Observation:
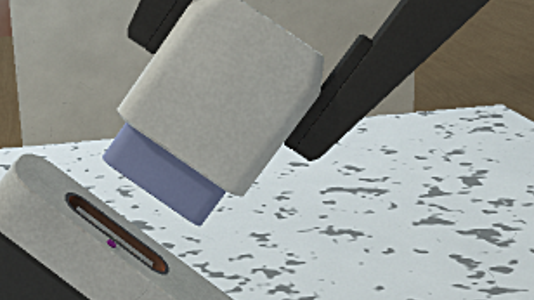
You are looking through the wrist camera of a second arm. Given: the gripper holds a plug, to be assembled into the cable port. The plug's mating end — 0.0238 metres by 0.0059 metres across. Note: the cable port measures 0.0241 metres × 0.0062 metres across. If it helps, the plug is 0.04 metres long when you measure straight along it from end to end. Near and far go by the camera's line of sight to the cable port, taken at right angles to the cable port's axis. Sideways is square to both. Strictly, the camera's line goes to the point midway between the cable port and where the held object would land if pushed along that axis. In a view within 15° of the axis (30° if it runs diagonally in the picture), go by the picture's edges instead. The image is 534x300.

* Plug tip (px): (151, 191)
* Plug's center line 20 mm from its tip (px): (210, 109)
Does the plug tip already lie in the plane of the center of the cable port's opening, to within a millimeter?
No
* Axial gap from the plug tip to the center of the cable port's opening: 11.8 mm
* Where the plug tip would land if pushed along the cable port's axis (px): (117, 233)
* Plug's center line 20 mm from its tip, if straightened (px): (212, 114)
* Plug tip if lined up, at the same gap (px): (150, 190)
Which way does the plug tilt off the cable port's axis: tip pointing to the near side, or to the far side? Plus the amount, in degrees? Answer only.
8.9° to the near side
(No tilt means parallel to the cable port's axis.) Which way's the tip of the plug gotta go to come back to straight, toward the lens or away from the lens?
Away
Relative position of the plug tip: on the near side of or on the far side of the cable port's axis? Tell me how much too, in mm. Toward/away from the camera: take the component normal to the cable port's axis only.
0.1 mm to the near side
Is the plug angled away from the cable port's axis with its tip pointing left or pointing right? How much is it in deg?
2.9° right
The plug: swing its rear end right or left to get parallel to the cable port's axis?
Right
